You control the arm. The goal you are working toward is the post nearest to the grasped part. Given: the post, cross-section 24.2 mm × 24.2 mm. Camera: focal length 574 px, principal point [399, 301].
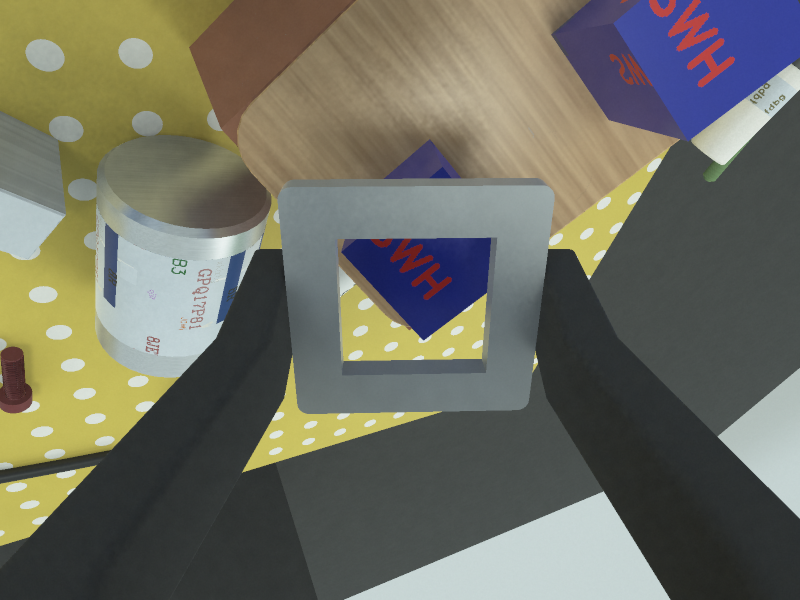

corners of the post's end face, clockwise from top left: [341, 252], [442, 166], [522, 265], [423, 340]
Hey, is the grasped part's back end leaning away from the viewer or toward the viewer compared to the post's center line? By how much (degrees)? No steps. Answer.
4.5° away
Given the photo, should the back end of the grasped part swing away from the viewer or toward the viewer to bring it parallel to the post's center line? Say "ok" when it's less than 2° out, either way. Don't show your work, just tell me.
toward
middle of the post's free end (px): [432, 259]
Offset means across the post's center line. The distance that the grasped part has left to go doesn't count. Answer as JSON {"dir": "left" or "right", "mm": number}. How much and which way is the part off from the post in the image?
{"dir": "left", "mm": 4.2}
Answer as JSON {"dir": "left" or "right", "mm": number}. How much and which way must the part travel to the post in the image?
{"dir": "right", "mm": 4.2}
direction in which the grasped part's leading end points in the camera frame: [-0.03, -0.45, 0.89]
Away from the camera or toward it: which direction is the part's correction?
Toward the camera.
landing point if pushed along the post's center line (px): [411, 272]
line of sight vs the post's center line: 18.7°
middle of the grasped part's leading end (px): [413, 297]
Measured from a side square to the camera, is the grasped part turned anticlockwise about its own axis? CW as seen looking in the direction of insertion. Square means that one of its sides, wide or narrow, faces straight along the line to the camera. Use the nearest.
no
